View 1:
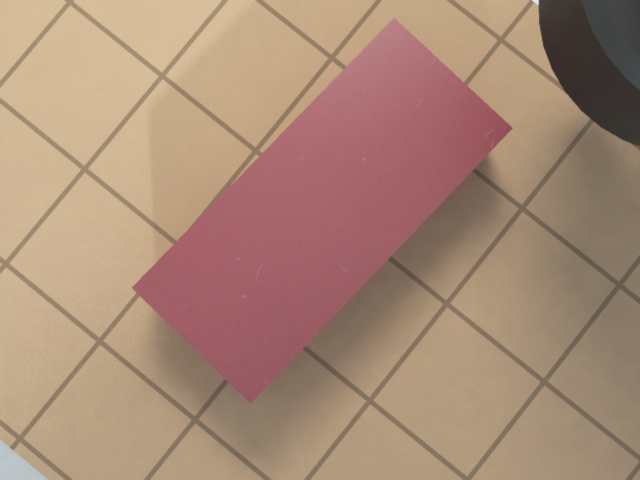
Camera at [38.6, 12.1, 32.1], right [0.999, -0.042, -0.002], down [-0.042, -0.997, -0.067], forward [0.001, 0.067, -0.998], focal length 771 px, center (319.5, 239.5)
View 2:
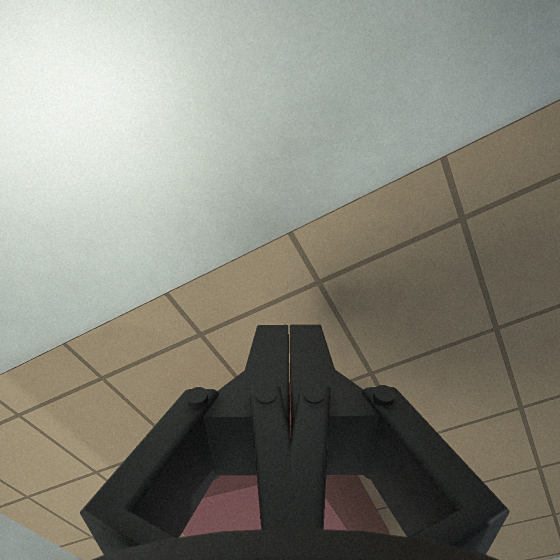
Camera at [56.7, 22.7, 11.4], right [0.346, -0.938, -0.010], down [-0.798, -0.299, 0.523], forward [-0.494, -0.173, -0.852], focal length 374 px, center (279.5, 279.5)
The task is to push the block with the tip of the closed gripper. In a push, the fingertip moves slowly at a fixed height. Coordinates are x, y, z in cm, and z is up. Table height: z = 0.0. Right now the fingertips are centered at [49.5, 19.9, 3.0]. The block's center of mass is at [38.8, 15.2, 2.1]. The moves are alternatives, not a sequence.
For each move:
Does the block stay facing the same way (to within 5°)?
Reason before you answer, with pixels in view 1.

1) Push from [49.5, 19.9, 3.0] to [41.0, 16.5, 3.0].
Center of mass: [323, 213]
Path: [597, 77] to [381, 173]
Looking along the push, its line passes 0.4 cm right of the center of mass.
That leaves almost no lever to turn it.
Answer: Yes.

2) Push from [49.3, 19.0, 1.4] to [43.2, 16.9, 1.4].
Center of mass: [323, 213]
Path: [579, 109] to [432, 167]
Looking along the push, its line passes 0.1 cm right of the center of mass.
That leaves almost no lever to turn it.
Answer: Yes.
